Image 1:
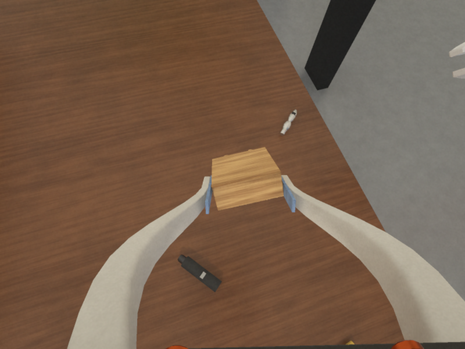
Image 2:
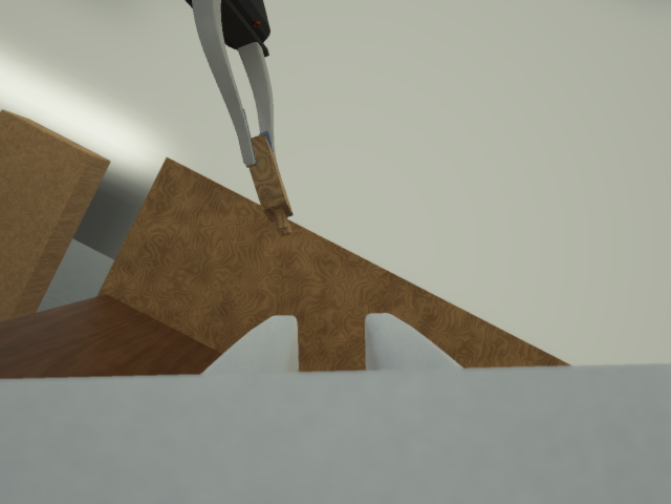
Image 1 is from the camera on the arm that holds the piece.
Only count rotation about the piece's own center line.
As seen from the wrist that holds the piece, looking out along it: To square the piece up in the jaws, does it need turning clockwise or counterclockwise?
Clockwise
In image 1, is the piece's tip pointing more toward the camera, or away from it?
Away
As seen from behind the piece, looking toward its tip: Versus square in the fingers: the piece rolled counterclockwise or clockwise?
Counterclockwise
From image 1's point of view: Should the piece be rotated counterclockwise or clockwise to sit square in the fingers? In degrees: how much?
11.5° clockwise
